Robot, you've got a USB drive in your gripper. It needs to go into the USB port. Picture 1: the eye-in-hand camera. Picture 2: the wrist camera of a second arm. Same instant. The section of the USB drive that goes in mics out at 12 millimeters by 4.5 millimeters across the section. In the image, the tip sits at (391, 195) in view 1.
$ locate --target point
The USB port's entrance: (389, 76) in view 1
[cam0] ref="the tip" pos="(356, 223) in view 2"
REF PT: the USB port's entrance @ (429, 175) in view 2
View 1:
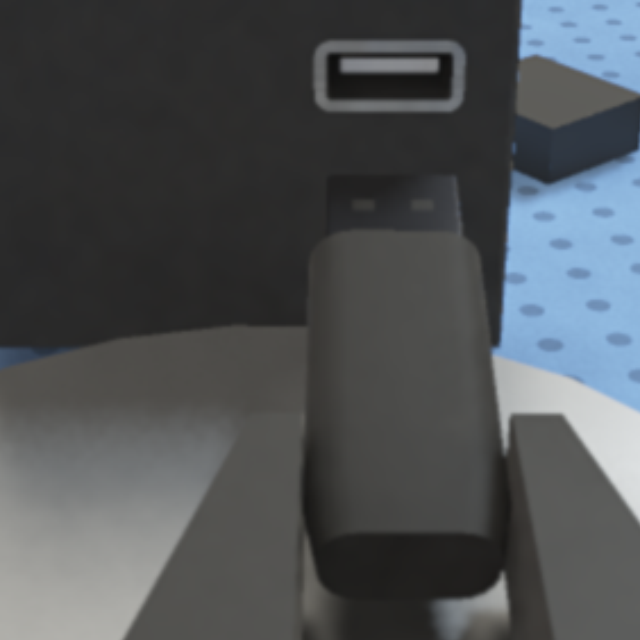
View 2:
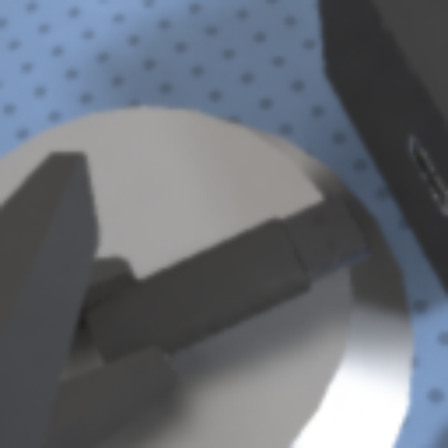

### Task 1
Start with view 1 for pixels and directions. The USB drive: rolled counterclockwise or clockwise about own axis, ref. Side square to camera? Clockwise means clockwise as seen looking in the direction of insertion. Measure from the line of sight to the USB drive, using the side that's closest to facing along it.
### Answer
Clockwise

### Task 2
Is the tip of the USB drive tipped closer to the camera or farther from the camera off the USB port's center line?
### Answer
Closer

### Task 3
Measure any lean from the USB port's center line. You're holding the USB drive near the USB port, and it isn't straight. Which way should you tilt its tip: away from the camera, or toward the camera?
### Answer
away

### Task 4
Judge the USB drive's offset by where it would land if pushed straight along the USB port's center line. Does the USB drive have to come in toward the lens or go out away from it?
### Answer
in

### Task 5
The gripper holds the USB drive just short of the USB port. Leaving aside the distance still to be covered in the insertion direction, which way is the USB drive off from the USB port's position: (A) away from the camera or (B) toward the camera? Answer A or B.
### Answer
A
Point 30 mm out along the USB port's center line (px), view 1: (399, 207)
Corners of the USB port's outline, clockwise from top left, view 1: (325, 51), (454, 51), (452, 101), (325, 101)
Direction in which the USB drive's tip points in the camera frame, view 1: [0.00, -0.60, 0.80]
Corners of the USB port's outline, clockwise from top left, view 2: (413, 139), (447, 196), (445, 211), (412, 154)
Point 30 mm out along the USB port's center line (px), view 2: (270, 242)
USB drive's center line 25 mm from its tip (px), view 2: (227, 283)
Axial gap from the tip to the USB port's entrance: 1.4 cm
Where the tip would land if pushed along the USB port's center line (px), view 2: (427, 192)
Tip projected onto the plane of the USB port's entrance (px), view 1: (387, 135)
